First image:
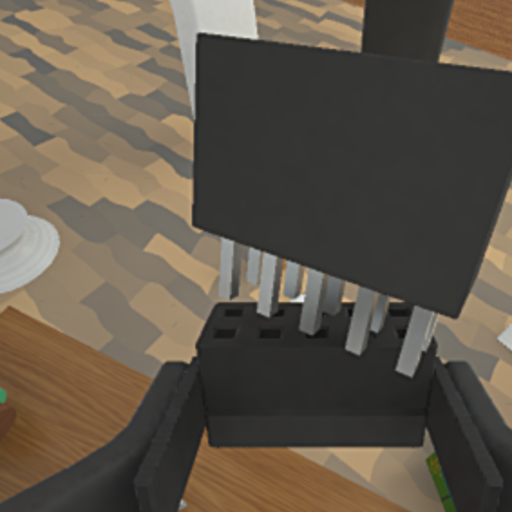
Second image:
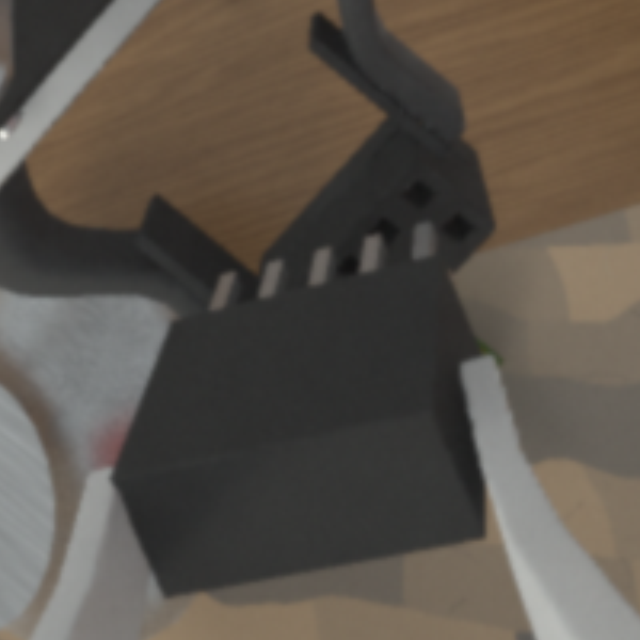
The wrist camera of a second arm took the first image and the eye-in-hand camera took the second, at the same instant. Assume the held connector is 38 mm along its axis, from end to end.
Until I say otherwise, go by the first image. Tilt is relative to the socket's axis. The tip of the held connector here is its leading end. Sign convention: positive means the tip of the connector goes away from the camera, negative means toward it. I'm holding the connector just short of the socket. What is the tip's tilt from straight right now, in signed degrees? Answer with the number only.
2
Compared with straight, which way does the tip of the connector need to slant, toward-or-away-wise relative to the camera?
Toward the camera
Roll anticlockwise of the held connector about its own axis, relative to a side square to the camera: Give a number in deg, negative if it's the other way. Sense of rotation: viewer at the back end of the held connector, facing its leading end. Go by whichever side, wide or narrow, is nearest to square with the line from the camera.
-22
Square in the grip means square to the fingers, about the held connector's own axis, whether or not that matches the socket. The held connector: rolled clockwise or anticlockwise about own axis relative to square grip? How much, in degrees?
6° anticlockwise
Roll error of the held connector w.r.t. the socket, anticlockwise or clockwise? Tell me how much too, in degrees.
28° clockwise
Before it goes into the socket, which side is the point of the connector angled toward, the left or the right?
It's angled toward the left.
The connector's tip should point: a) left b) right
b
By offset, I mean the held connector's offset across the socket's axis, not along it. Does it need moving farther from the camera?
Yes.
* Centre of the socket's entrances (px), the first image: [316, 321]
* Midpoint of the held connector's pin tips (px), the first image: [320, 319]
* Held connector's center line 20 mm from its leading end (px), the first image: [342, 201]
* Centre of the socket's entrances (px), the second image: [371, 287]
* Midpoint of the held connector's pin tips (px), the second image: [336, 279]
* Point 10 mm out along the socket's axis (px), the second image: [373, 330]
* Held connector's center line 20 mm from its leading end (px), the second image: [316, 384]
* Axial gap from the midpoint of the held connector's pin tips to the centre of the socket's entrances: 4 mm
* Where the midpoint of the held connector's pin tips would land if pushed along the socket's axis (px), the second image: [336, 263]
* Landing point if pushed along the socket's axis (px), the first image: [320, 339]
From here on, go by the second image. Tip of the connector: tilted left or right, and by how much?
Right by 7°
